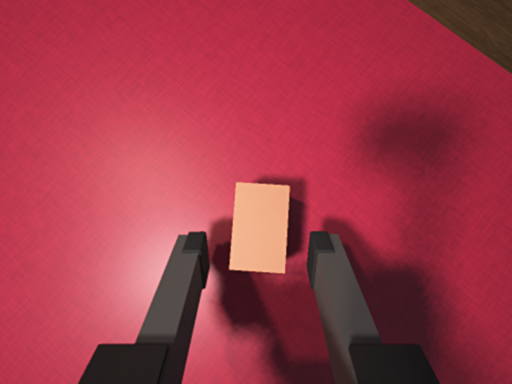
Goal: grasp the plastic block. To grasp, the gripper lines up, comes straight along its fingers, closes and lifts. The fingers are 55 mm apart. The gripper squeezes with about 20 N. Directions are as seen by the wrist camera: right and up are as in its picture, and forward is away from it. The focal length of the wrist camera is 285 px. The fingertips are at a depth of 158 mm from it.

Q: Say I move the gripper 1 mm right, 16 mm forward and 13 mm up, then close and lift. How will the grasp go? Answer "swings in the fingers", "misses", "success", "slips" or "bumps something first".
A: success

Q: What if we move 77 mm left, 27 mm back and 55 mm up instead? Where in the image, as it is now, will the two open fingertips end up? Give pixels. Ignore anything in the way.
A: (31, 143) and (150, 143)

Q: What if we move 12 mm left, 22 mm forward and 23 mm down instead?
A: (195, 278) and (282, 278)

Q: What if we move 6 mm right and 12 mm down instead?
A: (219, 272) and (319, 272)

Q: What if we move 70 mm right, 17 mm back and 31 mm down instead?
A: (343, 320) and (455, 320)
